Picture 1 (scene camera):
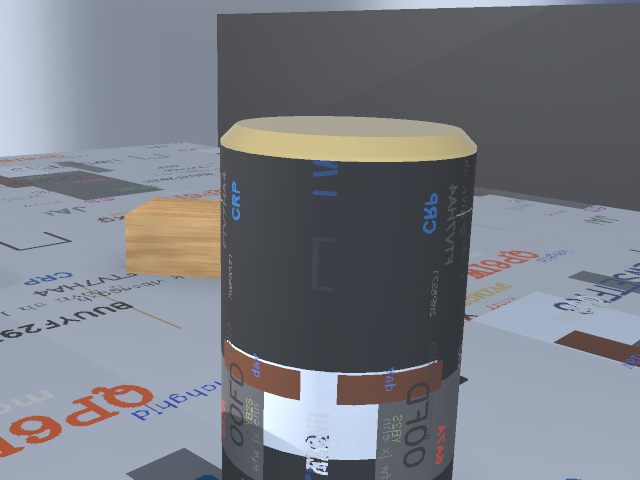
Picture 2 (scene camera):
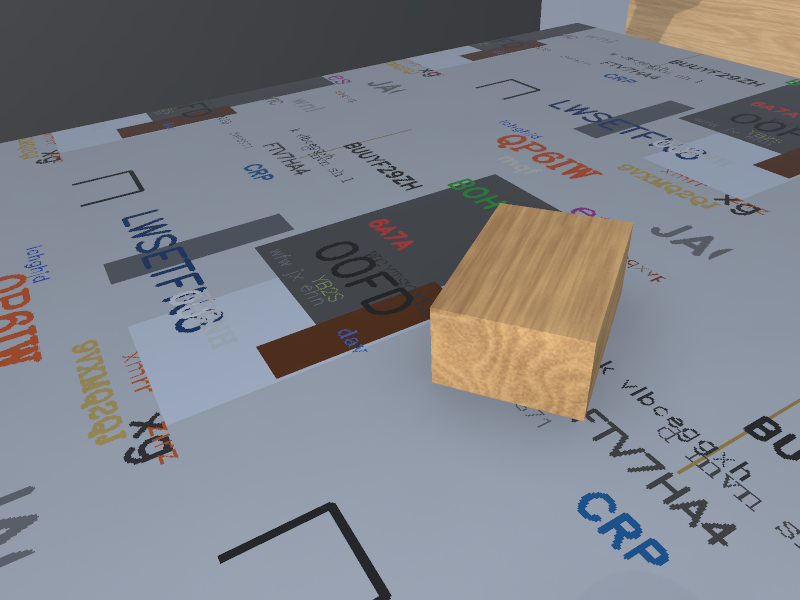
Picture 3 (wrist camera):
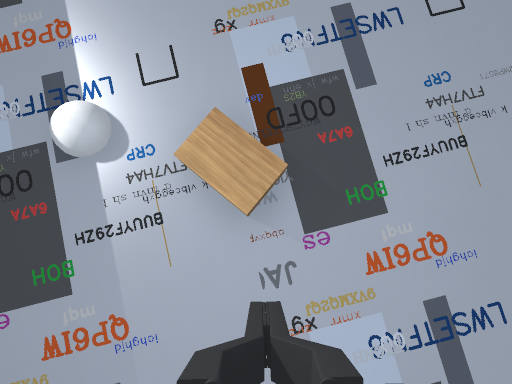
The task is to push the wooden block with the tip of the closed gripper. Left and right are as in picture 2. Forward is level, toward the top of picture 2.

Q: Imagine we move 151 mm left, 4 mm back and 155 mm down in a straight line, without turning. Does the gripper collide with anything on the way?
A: No.
